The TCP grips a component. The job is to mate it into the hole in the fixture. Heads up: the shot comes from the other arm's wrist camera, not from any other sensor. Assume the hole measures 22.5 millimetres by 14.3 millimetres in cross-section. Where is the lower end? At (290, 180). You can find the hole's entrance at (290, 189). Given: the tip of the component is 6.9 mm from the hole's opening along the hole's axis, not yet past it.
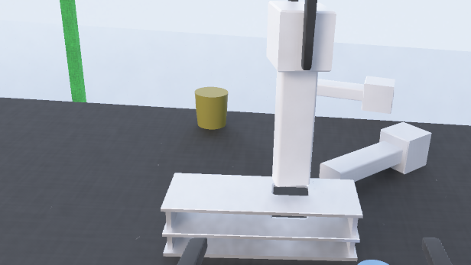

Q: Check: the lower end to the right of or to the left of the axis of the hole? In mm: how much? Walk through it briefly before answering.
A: Lower end at (290, 180), hole at (290, 189)
Gap along the axis ≈ 6.9 mm
Pushed straight in, it lands at (290, 190)
Its miss has a component of 0.5 px to the left
Scale that way ≈ 1.57 px/mm
Offset = 0.5 / 1.57 = 0.3 mm
So: Left, 0.3 mm

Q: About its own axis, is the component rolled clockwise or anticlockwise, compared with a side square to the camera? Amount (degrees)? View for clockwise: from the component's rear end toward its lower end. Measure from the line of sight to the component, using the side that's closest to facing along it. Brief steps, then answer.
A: Across its lower end, its midline runs from (273, 182) to (307, 179)
Square to the camera, that would run from (273, 179) to (308, 181)
So it's rolled about 15° anticlockwise
So: Anticlockwise, 15°

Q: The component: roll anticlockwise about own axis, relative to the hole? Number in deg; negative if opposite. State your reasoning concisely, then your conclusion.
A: Across its lower end, its midline runs from (273, 182) to (307, 179)
Matched to the hole, that would run from (273, 180) to (308, 181)
So it's rolled about 13° anticlockwise
So: +13

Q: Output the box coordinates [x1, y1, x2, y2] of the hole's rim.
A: [273, 183, 308, 195]

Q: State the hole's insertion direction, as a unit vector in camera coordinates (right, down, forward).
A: [-0.07, 0.90, 0.42]

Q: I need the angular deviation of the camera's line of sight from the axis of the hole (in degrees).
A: 61°

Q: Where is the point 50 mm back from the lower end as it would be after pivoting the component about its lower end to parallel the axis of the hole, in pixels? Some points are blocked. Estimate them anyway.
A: (295, 106)
